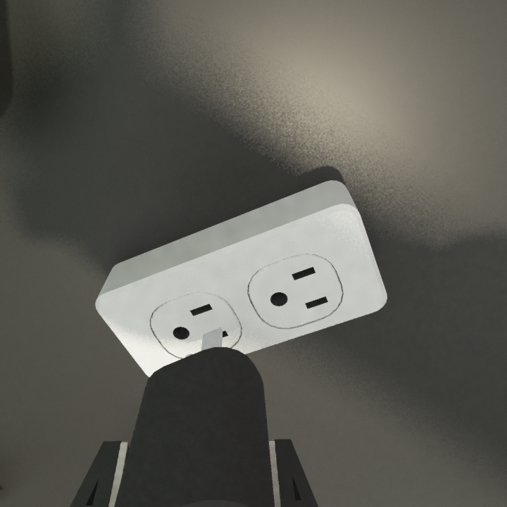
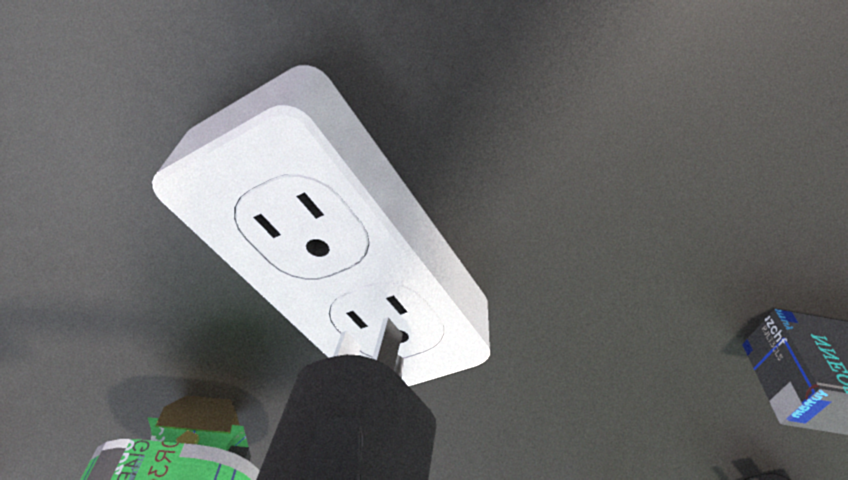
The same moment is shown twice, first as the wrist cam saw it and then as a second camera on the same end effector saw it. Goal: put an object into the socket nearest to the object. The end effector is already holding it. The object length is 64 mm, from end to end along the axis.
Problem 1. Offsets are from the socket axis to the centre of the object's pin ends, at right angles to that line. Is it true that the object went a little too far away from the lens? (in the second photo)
No
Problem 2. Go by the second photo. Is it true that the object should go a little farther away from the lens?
Yes
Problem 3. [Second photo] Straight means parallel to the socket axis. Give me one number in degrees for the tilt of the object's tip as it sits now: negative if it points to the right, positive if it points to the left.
-6°
